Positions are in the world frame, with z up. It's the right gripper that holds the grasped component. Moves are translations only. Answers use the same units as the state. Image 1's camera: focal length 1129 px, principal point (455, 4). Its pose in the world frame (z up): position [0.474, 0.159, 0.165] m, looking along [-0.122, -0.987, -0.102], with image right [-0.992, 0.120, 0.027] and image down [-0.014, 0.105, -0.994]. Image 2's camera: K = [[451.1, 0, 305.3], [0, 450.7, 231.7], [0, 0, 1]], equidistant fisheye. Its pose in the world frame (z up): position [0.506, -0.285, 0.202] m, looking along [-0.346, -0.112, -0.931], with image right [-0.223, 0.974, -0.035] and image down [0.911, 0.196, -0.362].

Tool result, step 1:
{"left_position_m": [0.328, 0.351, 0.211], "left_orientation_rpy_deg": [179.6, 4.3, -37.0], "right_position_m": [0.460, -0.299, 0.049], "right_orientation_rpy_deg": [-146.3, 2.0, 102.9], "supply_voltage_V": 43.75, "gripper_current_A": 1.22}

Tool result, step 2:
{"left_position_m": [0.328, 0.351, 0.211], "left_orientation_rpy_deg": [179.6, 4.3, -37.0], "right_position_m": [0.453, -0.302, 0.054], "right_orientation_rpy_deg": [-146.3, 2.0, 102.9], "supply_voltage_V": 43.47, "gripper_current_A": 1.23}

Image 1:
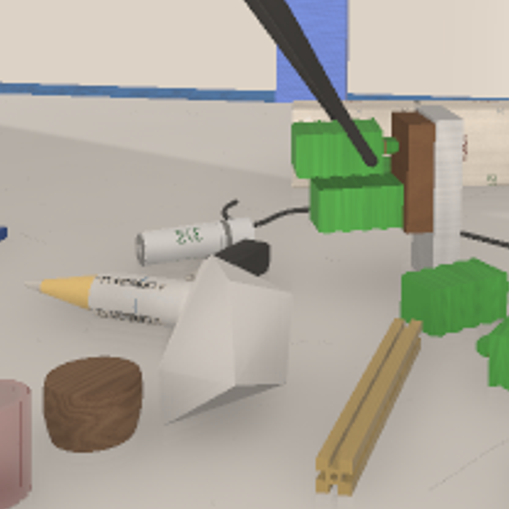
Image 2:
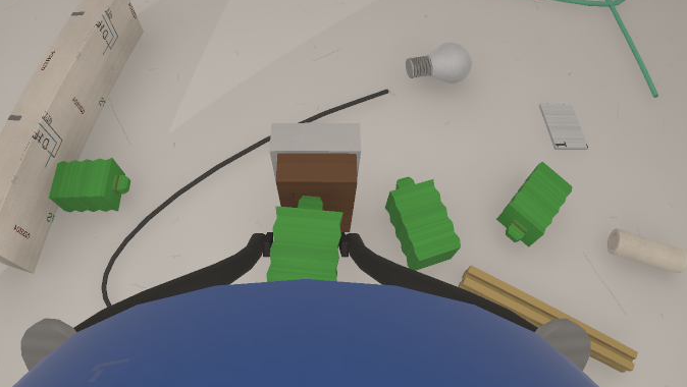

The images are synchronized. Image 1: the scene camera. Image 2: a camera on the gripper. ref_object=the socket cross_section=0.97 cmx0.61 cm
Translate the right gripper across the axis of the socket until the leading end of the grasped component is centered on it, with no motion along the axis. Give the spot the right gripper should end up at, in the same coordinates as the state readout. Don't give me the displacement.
[0.453, -0.303, 0.054]

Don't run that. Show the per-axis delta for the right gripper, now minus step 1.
[-0.007, -0.003, 0.005]
